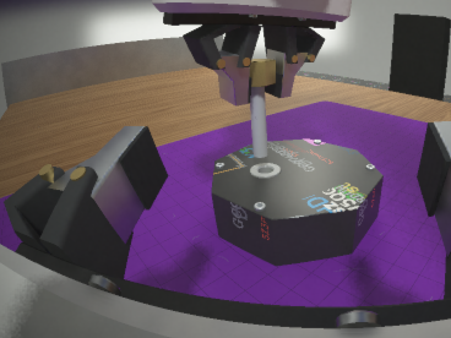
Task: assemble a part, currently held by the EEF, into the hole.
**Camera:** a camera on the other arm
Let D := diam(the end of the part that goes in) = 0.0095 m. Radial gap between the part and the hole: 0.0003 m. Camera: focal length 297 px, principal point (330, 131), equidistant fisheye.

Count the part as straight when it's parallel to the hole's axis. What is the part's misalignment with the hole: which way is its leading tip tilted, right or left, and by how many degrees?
Right, 2 degrees
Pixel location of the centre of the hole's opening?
(265, 169)
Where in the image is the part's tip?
(260, 154)
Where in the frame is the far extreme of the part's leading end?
(260, 152)
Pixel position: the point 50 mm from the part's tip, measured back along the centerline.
(256, 77)
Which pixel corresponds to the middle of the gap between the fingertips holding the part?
(256, 96)
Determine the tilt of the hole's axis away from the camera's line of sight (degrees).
64°
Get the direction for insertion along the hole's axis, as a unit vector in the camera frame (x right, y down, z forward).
[-0.05, 0.95, 0.32]
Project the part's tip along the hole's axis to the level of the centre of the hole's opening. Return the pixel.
(261, 167)
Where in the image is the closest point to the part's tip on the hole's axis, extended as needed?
(264, 156)
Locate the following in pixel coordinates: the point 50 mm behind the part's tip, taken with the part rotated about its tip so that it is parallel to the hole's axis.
(258, 77)
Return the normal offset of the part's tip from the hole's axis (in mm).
4.3 mm
